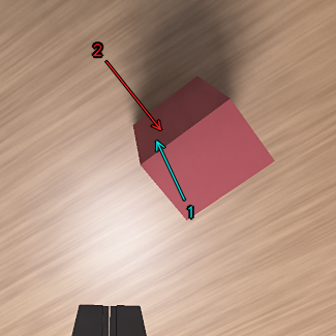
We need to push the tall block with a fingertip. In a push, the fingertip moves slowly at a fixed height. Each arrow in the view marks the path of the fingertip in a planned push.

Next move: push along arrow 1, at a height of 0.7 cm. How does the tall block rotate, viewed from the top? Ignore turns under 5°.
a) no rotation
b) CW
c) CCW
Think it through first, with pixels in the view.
The push goes from (184, 199) to (157, 141).
In the view, it goes mostly up.
The center of mass is at (192, 140). Projected to the push's height, it's at (183, 126).
The push's line passes left of the center of mass.
Pushing up, left of the center of mass, turns it clockwise.
Answer: b
